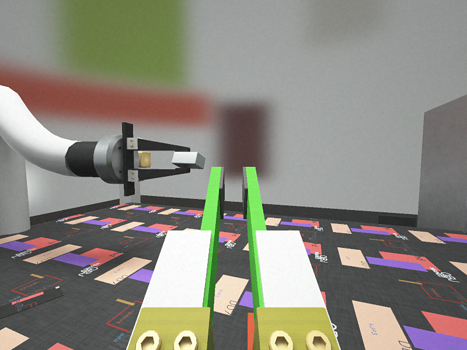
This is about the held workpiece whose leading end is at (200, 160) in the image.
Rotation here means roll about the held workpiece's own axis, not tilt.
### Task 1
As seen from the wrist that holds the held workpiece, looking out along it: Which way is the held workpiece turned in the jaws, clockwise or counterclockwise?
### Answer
Counterclockwise
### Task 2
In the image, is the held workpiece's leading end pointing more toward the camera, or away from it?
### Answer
Toward
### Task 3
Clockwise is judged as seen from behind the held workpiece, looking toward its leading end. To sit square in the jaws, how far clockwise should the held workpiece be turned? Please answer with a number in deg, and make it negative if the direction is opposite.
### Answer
+19.9
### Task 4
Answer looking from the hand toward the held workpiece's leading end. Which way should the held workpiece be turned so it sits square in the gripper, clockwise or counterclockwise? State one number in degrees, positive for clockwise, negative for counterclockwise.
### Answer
+19.9
